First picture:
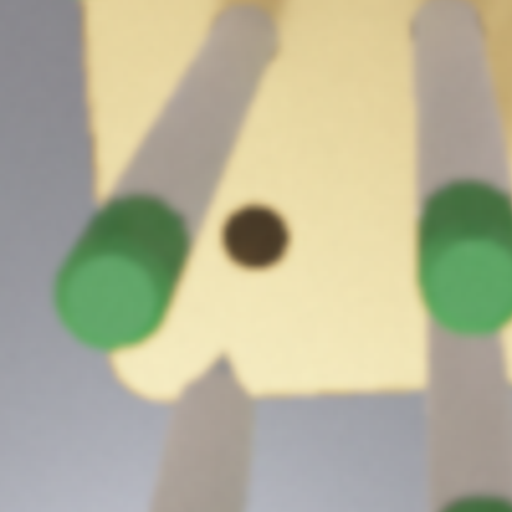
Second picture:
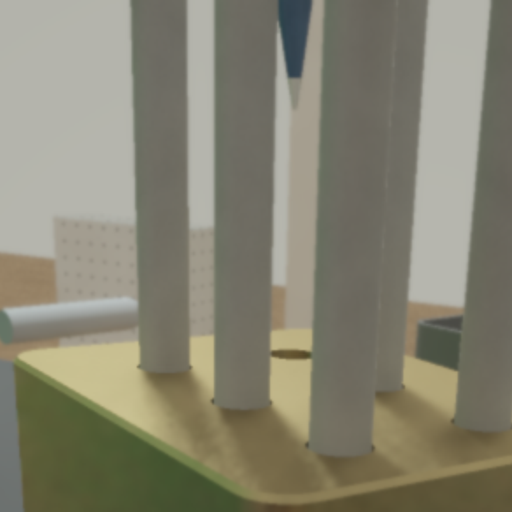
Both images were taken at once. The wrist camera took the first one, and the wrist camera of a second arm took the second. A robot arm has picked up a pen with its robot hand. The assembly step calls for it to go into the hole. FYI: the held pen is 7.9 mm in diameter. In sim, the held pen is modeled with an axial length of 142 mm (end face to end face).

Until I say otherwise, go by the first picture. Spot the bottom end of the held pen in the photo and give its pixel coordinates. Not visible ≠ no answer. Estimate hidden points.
(224, 351)

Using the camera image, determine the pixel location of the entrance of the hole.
(255, 237)

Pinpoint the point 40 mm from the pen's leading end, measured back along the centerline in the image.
(200, 499)

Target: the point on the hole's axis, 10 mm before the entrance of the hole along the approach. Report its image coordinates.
(249, 259)

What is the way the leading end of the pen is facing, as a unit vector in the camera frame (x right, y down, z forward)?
[-0.04, -0.21, 0.98]

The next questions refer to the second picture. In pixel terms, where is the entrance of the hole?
(292, 354)

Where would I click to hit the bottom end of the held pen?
(294, 109)

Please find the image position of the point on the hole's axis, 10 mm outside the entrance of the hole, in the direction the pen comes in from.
(293, 294)

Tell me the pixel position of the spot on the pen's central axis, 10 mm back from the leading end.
(294, 40)

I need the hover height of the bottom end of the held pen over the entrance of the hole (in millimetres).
38.7 mm

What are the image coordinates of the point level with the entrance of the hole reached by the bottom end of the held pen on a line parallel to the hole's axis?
(288, 351)

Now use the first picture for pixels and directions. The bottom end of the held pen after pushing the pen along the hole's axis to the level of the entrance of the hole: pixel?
(252, 253)

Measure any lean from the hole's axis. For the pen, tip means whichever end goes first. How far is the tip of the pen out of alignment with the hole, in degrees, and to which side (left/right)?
2 degrees, left

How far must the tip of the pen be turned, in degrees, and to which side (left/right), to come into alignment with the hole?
2 degrees, right

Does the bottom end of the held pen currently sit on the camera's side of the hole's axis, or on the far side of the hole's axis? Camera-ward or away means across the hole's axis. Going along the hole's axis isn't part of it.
far side

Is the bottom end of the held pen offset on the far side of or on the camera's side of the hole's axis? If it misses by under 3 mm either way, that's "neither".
neither
